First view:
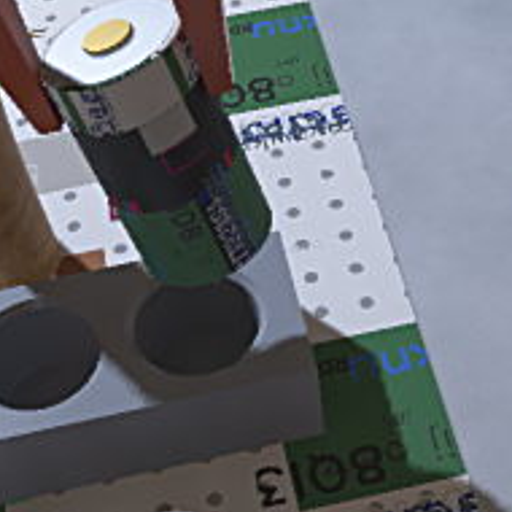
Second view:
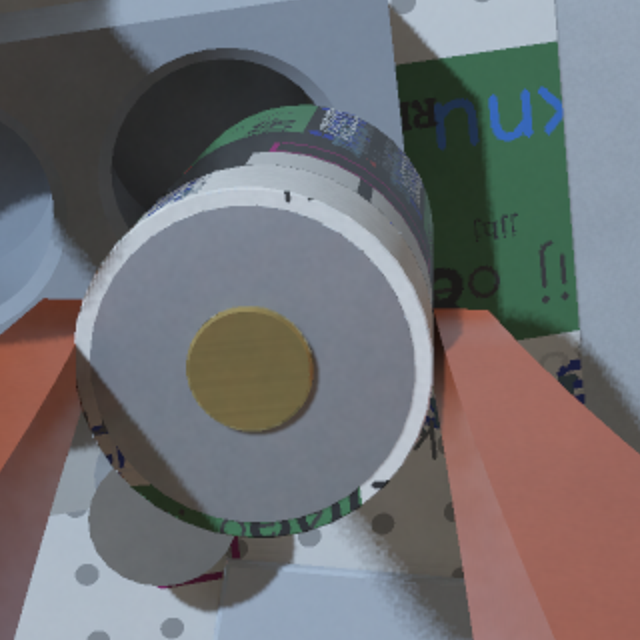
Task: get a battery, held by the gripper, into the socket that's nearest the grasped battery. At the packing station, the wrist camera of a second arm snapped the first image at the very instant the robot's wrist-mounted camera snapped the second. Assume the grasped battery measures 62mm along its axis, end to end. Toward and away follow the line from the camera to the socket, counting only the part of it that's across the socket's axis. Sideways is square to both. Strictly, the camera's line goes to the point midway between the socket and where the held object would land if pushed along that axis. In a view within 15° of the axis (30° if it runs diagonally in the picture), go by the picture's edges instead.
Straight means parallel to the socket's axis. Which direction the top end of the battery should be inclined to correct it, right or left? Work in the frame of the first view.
It should be inclined to the right.
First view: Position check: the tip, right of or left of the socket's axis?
Right
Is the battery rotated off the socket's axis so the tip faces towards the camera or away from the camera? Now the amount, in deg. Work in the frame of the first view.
Towards, 7°
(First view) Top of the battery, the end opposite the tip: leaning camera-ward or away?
Away
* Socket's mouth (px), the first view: [195, 318]
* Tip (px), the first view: [208, 236]
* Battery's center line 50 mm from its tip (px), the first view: [127, 78]
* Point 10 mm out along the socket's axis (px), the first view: [190, 293]
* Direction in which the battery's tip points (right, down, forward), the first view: [0.26, 0.63, 0.73]
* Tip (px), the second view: [304, 231]
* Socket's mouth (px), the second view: [225, 172]
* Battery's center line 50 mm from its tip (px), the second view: [263, 334]
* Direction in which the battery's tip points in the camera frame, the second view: [0.12, -0.15, 0.98]
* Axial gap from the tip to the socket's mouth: 30.4 mm
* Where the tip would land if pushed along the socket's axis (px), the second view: [273, 171]
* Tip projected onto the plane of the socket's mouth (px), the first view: [223, 315]
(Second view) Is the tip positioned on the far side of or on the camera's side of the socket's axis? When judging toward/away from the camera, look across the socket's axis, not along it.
Far side
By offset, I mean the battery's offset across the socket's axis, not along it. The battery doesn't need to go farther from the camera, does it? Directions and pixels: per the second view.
No, it doesn't.
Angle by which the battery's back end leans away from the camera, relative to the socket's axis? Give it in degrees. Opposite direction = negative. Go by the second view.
-10
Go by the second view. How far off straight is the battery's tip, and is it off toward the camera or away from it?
10°, away from the camera
